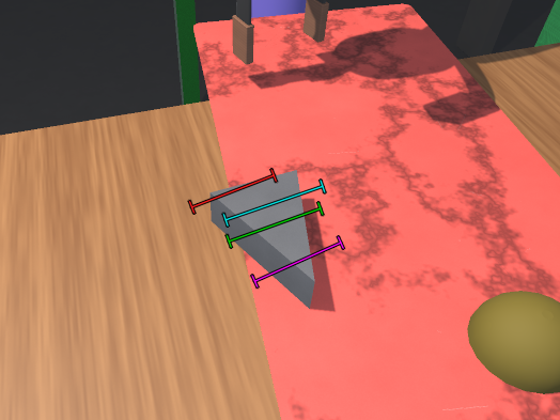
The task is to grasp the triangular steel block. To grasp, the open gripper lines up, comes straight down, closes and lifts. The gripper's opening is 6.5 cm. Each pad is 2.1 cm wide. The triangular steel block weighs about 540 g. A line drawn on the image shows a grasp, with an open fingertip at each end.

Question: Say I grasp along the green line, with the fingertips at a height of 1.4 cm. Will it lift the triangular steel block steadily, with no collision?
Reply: Yes.
